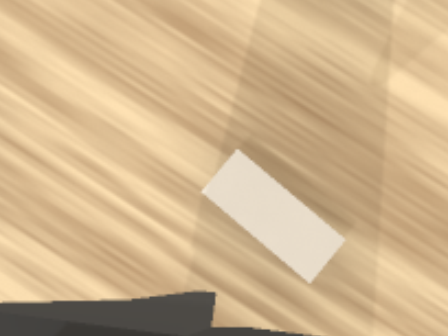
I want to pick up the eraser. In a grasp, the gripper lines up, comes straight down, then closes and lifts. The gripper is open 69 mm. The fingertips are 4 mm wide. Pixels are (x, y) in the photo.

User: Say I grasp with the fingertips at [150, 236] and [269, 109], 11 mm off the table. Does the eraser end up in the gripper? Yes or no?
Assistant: No
